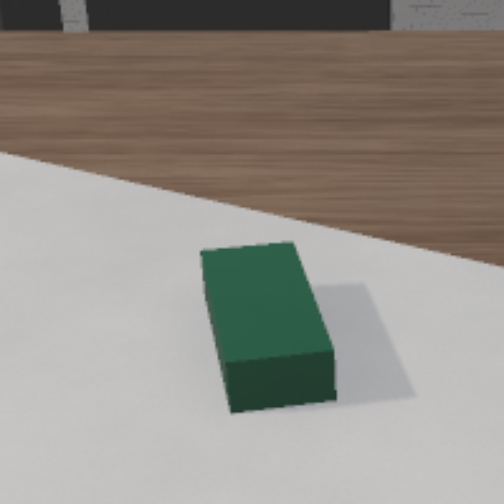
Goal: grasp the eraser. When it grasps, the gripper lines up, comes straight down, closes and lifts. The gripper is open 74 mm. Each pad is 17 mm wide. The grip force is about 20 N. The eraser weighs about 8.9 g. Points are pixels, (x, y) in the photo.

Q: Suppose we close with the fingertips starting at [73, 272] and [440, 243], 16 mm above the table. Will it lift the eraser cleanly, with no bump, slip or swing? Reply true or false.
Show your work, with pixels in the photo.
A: Way in: clear.
Between the pads: nothing. They close 5 mm short of it.
Answer: false
